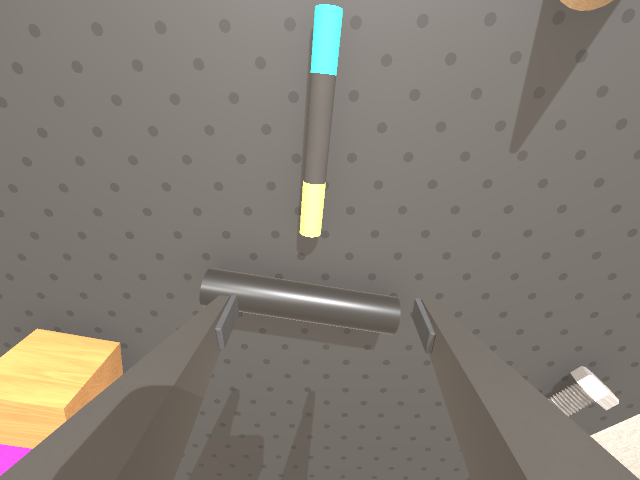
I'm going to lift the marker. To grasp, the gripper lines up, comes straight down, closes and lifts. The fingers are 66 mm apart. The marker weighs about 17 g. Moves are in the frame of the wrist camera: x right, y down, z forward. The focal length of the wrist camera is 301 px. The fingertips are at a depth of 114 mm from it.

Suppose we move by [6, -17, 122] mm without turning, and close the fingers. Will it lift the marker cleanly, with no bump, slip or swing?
No

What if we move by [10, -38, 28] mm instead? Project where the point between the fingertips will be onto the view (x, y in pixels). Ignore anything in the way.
[346, 212]

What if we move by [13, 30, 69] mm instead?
[345, 330]

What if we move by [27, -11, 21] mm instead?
[384, 271]

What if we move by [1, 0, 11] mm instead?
[326, 300]

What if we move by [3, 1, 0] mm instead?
[333, 308]

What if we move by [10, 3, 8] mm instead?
[350, 308]

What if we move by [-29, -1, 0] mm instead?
[249, 301]
